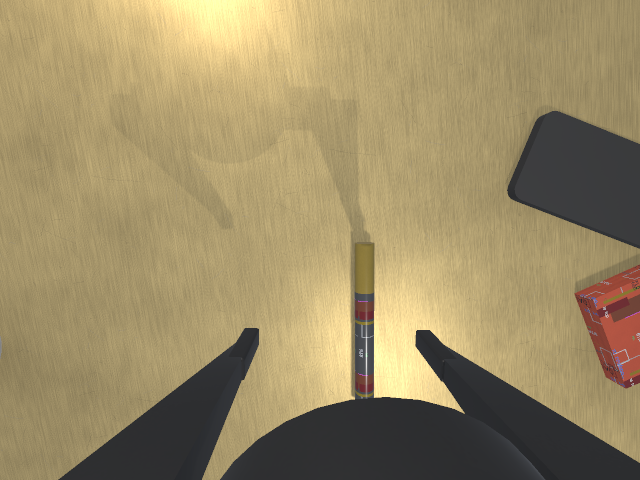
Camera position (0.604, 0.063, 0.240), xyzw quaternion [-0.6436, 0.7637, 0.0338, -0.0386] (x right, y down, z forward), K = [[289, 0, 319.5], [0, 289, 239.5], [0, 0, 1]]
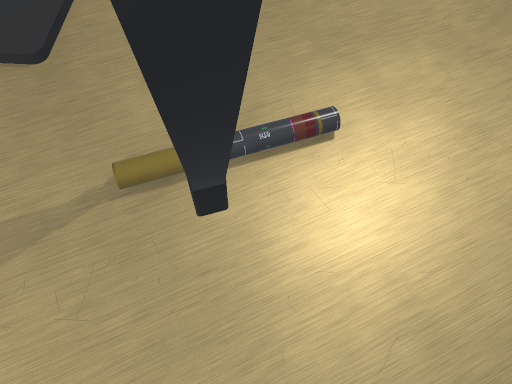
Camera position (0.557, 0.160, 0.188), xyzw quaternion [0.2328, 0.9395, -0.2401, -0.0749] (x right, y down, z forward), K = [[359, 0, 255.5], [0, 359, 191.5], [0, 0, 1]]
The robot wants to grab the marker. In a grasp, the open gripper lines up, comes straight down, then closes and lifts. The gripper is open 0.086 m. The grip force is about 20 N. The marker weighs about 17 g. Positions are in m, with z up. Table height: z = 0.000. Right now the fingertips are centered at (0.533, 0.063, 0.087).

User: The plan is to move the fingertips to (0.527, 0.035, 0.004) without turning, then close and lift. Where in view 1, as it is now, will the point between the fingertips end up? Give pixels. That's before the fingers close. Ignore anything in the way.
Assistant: (364, 295)

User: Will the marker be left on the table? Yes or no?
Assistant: No

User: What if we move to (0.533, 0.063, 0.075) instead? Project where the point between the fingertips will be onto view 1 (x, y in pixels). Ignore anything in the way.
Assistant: (336, 328)

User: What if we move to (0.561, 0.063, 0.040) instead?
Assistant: (326, 270)
